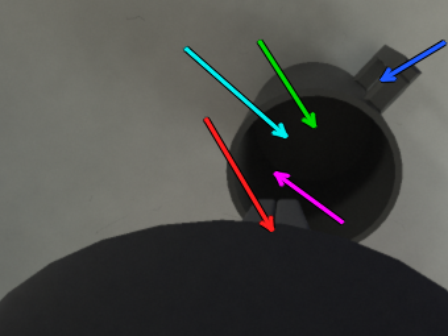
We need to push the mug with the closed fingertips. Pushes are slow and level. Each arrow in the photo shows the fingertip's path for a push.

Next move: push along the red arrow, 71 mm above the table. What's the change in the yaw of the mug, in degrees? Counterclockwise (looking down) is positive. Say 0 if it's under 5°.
39
